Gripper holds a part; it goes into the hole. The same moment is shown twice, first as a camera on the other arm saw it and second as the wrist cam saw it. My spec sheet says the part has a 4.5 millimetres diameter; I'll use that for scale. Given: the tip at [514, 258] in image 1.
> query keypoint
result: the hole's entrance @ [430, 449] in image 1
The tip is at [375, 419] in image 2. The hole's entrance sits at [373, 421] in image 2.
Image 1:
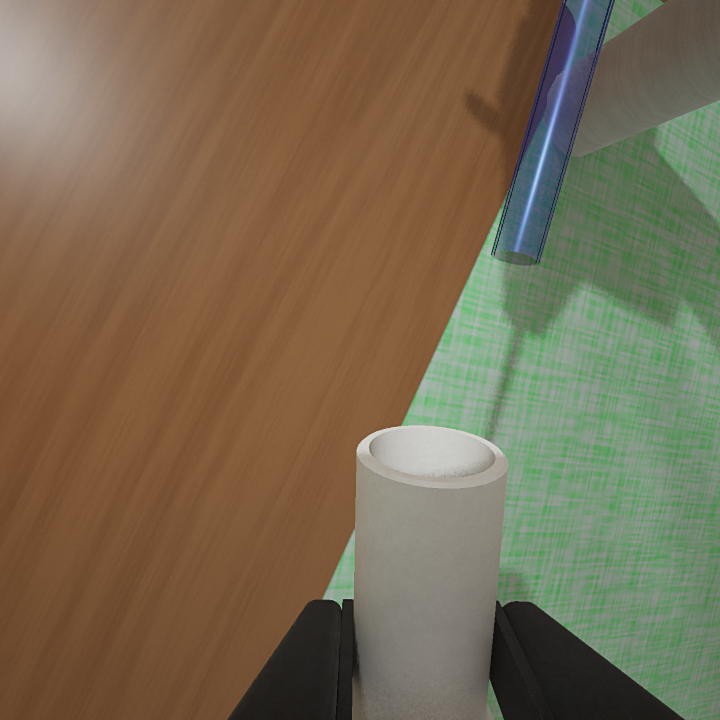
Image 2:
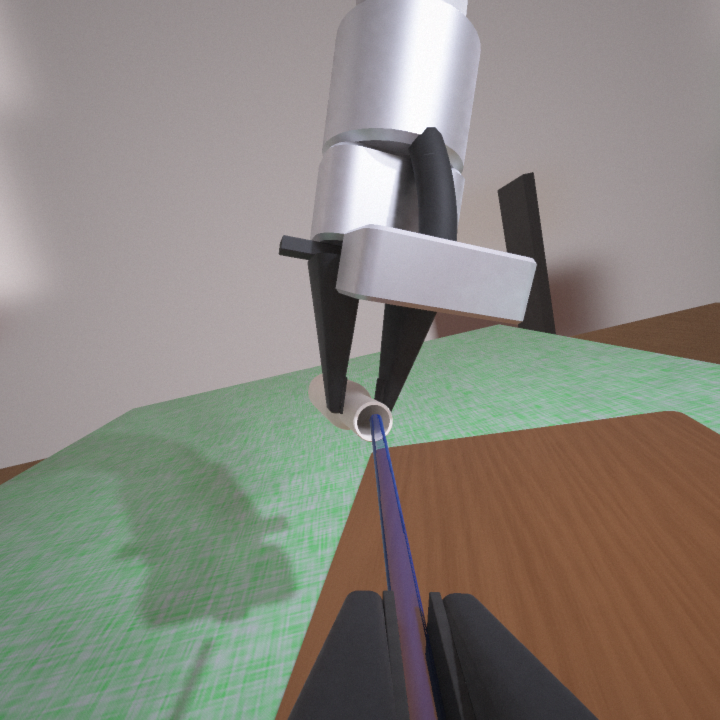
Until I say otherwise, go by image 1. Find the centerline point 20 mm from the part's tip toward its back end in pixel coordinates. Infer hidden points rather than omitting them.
[575, 46]
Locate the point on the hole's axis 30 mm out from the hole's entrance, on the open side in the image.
[445, 168]
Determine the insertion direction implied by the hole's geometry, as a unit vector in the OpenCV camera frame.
[-0.02, 0.98, 0.18]
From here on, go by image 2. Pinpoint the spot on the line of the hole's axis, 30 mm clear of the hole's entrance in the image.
[399, 438]
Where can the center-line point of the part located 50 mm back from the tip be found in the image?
[385, 480]
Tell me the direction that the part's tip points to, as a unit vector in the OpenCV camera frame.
[-0.01, -0.14, 0.99]
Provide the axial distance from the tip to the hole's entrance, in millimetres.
21.1 mm
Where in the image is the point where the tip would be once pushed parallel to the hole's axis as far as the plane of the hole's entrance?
[360, 410]
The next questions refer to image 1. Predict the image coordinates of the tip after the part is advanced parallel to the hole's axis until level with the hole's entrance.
[496, 466]
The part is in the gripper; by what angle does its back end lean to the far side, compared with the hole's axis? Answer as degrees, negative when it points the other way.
11
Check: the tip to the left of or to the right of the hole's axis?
Right
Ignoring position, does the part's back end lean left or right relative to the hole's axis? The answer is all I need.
Right
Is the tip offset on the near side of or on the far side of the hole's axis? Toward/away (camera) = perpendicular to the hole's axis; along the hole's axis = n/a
Near side
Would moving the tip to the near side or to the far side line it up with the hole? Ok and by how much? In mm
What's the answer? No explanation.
Far side, 2.5 mm
